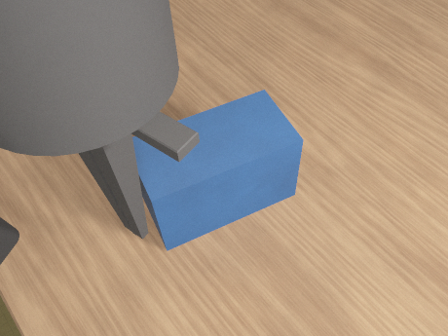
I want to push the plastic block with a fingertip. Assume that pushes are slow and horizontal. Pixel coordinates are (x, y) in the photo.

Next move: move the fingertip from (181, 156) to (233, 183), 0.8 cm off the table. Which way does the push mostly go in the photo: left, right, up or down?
right

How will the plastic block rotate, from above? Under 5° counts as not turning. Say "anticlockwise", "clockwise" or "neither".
clockwise
